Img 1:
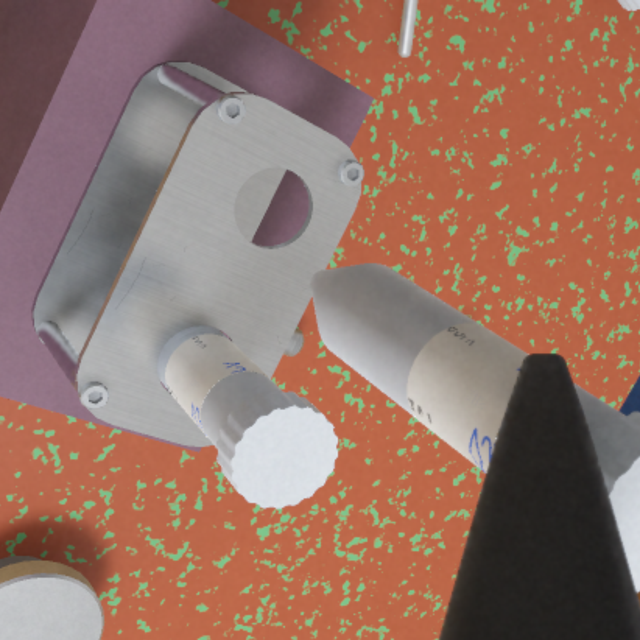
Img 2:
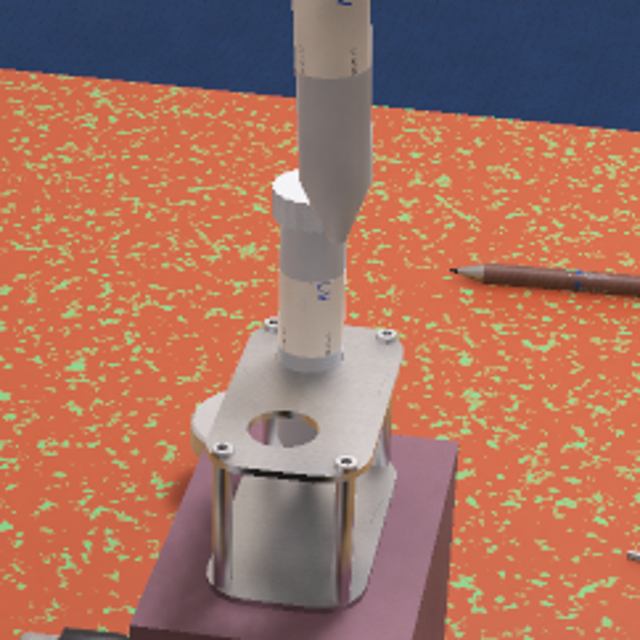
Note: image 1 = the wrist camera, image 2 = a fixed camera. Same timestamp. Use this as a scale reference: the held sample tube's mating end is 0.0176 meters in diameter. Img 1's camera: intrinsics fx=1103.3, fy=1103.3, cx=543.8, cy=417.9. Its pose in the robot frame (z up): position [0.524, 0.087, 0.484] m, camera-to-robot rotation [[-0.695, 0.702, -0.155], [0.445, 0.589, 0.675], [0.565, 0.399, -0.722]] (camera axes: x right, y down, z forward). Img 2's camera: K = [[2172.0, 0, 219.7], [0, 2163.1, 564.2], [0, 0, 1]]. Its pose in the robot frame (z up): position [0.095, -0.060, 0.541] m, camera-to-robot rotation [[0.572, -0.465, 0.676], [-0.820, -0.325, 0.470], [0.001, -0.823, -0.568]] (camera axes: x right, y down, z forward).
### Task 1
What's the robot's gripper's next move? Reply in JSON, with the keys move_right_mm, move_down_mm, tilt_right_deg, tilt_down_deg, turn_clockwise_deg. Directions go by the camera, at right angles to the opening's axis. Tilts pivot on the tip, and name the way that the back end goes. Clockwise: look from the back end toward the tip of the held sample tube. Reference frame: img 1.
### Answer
{"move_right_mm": 12.2, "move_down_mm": 2.8, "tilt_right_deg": -3, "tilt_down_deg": -2, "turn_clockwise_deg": 0}
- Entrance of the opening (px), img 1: (274, 208)
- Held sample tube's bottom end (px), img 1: (321, 282)
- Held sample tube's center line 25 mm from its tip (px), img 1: (391, 331)
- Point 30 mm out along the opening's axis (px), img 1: (331, 247)
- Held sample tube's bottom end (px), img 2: (337, 239)
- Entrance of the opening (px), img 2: (283, 429)
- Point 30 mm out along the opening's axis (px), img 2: (285, 325)
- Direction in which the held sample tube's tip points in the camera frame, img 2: [0.05, 0.83, 0.56]
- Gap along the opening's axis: 0.0524 m
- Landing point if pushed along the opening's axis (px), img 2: (331, 424)
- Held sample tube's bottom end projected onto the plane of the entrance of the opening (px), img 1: (219, 206)

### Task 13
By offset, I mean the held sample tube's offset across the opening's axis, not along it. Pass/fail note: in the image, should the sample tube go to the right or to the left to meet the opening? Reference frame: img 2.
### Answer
To the left
